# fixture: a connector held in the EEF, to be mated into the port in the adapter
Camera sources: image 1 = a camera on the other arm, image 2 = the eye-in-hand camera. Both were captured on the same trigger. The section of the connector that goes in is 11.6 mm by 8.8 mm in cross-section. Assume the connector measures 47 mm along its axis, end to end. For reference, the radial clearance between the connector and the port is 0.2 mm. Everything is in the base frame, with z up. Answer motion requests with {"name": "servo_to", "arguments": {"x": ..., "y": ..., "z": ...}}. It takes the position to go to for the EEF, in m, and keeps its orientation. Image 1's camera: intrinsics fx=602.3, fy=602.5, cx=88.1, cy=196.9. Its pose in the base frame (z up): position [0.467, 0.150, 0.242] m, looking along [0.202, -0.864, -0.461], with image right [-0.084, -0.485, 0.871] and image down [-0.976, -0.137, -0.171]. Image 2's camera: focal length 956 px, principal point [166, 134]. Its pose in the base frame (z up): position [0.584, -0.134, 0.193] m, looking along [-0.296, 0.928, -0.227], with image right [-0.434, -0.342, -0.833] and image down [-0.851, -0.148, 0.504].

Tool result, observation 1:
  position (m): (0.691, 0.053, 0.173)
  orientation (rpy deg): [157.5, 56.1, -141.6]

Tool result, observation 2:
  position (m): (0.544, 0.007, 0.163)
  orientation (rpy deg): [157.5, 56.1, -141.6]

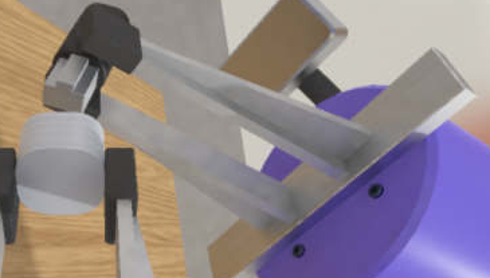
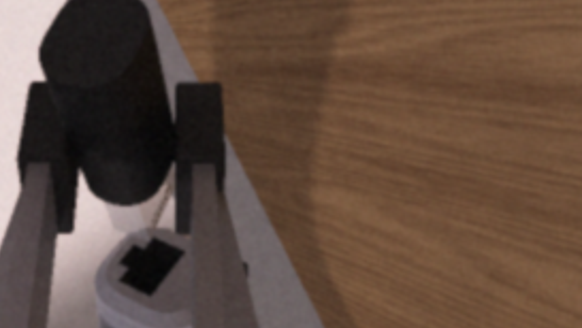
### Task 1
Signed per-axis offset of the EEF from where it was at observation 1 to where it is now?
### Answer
(-0.147, -0.046, -0.010)

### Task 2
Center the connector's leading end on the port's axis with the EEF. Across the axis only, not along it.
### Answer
{"name": "servo_to", "arguments": {"x": 0.543, "y": 0.006, "z": 0.163}}
